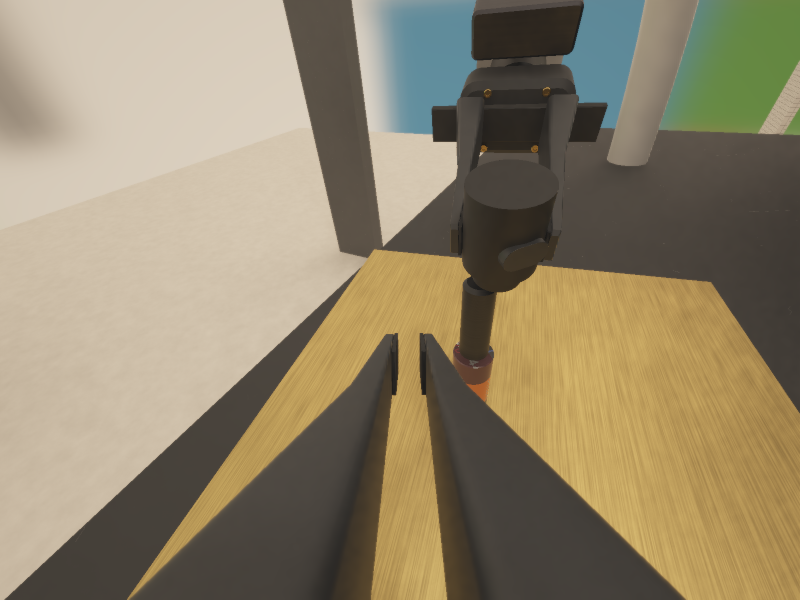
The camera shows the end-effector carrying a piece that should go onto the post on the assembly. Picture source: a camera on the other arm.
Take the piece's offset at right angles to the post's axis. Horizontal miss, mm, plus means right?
7 mm
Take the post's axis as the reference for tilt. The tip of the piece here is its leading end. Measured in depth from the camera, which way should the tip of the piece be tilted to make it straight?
Toward the camera
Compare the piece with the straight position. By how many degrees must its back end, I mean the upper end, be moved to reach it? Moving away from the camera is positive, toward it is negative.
+11°
